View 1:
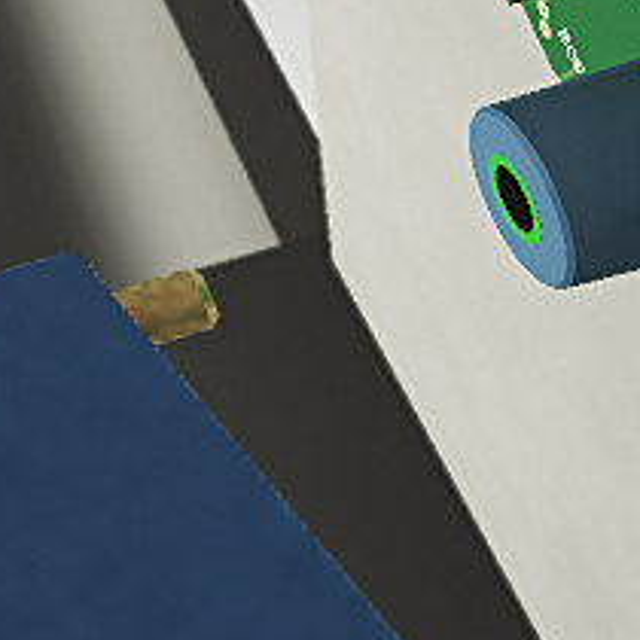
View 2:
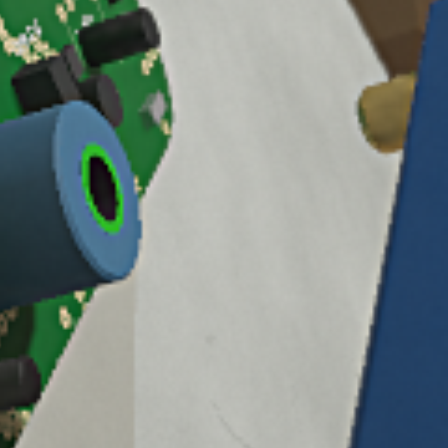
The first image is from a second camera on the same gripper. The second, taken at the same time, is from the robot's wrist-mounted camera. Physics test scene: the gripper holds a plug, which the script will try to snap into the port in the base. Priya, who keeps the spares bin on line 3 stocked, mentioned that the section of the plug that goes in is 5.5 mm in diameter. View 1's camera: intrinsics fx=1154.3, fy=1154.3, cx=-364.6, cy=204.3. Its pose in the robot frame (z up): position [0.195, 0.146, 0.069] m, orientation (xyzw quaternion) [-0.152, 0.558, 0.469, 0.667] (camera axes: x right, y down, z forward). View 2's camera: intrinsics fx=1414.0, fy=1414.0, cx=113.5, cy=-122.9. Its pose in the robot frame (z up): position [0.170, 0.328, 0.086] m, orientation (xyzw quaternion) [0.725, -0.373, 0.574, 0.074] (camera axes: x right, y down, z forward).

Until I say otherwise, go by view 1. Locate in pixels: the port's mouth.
(514, 198)

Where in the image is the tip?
(209, 294)

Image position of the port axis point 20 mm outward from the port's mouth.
(249, 273)

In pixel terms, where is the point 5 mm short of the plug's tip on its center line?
(150, 313)

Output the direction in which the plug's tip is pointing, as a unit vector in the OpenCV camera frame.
[0.87, -0.35, -0.34]

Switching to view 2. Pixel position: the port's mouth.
(102, 188)

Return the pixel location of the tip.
(365, 123)

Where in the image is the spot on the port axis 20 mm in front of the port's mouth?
(322, 126)

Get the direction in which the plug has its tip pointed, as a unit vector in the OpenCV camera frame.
[-0.87, 0.33, 0.36]

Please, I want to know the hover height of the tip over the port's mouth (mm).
24

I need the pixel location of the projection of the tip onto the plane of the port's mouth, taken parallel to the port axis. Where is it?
(102, 197)

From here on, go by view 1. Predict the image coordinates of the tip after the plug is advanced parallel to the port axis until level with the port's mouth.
(520, 207)

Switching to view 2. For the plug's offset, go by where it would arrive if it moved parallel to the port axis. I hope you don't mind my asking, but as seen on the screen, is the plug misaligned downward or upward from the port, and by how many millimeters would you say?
Downward, 1 mm

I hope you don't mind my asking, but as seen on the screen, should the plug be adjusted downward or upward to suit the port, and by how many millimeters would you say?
Upward, 1 mm

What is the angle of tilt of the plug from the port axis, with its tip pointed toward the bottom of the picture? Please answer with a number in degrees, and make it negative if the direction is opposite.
+0.3

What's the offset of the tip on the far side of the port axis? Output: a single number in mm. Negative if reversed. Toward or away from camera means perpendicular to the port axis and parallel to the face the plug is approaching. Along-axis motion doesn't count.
-1

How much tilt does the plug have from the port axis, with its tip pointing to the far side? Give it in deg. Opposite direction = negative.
+2.2

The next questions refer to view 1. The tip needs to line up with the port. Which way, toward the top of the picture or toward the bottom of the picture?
Up

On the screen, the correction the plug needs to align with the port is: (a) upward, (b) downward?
(a) upward
